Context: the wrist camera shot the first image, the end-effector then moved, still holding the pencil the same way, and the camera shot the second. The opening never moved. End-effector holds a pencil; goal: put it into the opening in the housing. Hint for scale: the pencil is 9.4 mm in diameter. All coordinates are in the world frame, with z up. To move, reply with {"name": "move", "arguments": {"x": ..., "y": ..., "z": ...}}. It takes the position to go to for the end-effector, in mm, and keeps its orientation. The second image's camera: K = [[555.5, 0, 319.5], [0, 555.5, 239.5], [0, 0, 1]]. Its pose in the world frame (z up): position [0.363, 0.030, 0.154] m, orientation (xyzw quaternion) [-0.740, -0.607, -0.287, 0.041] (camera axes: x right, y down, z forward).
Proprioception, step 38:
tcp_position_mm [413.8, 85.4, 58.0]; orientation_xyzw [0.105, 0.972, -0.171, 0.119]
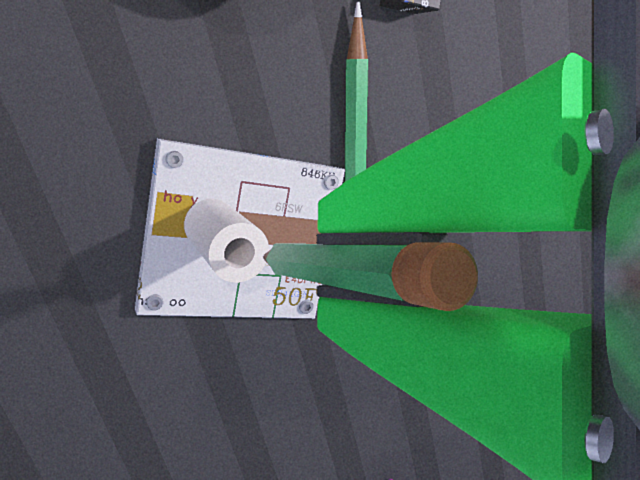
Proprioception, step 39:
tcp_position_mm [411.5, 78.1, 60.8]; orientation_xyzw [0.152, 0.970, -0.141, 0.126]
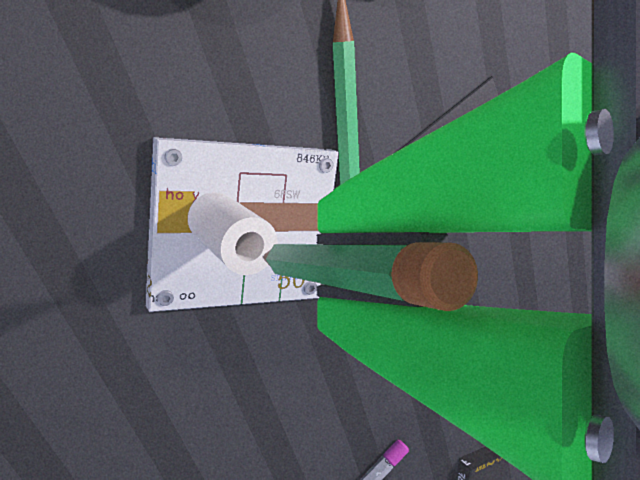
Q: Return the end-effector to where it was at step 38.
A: {"name": "move", "arguments": {"x": 413.8, "y": 85.4, "z": 58.0}}

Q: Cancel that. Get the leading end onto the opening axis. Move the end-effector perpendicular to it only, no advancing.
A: {"name": "move", "arguments": {"x": 411.5, "y": 77.8, "z": 60.8}}
